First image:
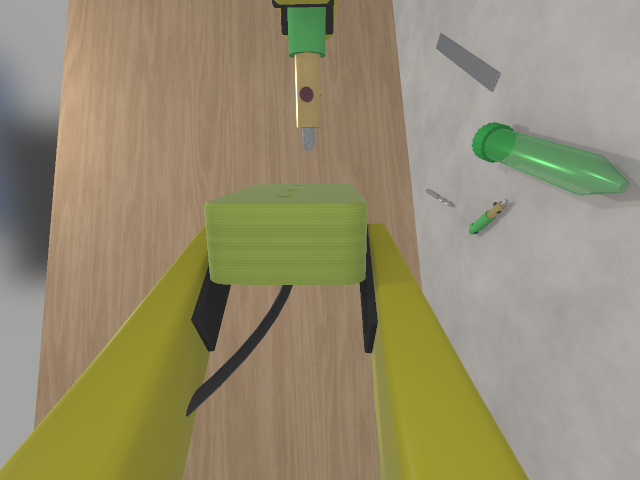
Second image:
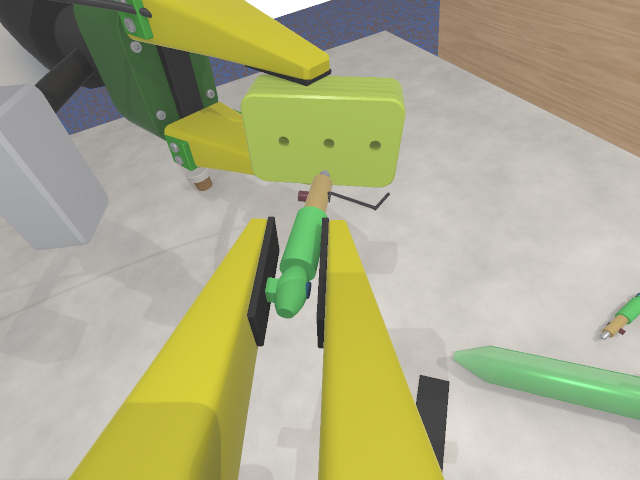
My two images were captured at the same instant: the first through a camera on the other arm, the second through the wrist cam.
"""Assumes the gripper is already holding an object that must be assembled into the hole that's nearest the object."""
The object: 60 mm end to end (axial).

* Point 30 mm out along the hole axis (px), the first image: (290, 84)

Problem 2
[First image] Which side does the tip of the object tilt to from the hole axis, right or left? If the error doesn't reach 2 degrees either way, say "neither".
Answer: neither
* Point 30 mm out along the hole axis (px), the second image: (319, 192)
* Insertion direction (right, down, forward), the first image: [0.01, 0.97, 0.24]

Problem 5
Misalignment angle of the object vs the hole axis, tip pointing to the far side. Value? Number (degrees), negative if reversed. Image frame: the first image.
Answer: 4
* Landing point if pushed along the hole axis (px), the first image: (309, 190)
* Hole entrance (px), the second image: (328, 143)

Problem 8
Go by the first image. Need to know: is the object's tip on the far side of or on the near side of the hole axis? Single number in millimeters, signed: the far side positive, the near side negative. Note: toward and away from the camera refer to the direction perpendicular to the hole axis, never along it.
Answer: -0.5
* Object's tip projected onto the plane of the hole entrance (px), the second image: (328, 154)
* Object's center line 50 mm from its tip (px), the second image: (294, 280)
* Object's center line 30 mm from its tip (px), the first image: (306, 35)
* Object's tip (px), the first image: (308, 150)
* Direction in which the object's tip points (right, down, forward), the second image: [0.18, -0.71, 0.68]

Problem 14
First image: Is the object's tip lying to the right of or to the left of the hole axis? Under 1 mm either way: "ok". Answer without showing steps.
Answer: Right

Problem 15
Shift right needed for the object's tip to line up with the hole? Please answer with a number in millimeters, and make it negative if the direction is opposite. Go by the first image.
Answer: -4.8
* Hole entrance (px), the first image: (293, 190)
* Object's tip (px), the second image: (325, 172)
